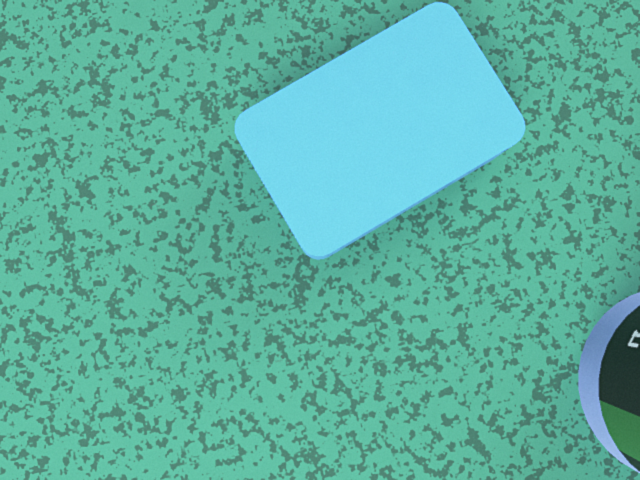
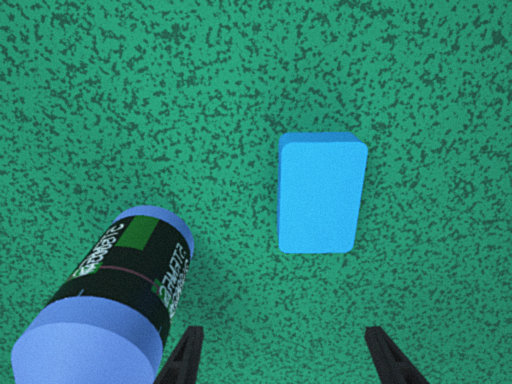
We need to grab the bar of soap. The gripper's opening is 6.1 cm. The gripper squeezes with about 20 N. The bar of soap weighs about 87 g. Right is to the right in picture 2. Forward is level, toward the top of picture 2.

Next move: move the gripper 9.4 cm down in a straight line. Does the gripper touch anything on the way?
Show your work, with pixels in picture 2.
Path of the gripper's tip: (284, 331) to (271, 210)
Height above the table: 12.6 cm to 3.2 cm
Nothing is in the way.
Answer: No
